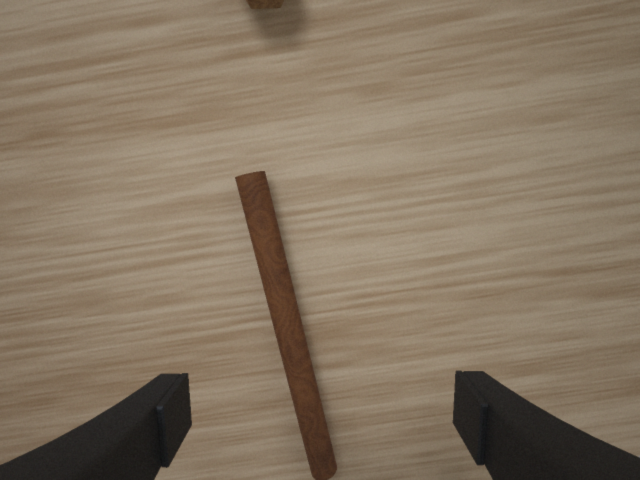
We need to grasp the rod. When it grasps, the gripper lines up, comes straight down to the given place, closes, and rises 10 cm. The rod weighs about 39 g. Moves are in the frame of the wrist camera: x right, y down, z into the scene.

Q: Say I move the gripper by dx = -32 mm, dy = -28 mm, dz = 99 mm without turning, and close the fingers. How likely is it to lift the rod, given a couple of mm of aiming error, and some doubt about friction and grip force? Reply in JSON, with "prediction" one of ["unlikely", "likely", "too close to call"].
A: {"prediction": "unlikely"}
